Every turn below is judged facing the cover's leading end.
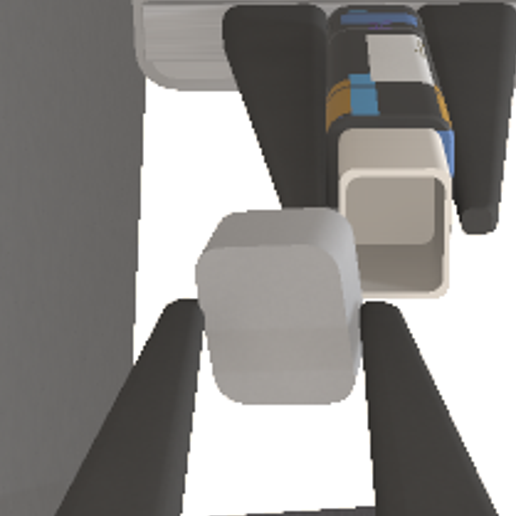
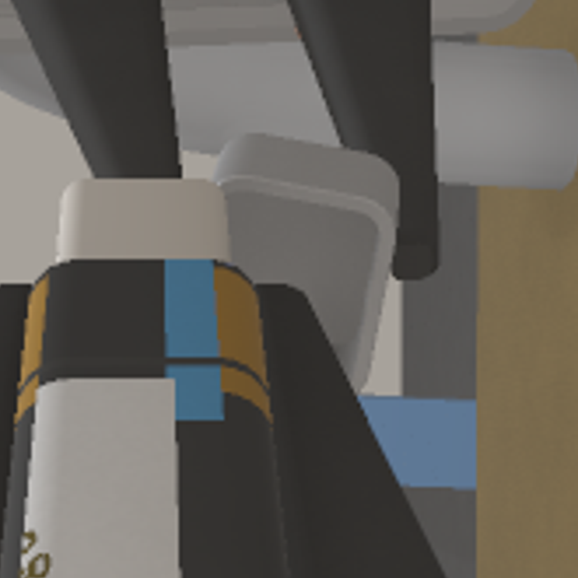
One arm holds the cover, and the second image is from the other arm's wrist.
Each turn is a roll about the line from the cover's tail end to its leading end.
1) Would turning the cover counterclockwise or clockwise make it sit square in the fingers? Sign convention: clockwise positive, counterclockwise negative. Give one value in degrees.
-9
